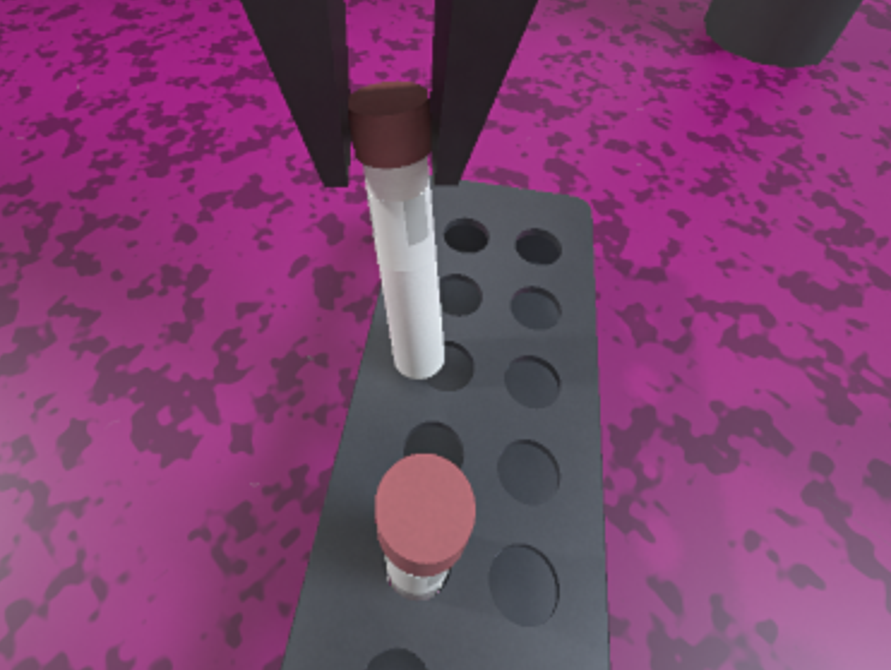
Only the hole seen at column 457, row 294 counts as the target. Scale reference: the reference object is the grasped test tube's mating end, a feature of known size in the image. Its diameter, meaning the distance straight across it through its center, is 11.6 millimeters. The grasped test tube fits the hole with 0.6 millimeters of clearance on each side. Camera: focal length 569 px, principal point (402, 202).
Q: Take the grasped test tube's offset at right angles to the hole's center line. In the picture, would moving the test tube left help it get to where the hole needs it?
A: No
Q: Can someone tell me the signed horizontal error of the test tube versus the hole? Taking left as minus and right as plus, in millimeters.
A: -7.2 mm
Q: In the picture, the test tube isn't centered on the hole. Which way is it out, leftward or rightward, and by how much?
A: Leftward, 7.2 mm
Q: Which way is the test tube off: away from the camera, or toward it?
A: toward
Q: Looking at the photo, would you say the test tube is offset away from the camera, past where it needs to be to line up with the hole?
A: No
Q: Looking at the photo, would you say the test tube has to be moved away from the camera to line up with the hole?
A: Yes
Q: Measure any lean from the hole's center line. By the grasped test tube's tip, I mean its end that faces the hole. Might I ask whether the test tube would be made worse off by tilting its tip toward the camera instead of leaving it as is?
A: Yes
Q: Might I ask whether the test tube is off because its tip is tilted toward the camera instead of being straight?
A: Yes
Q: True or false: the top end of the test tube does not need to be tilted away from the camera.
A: True
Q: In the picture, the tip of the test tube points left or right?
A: right
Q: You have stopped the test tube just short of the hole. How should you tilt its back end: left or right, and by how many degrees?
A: Right, 8°
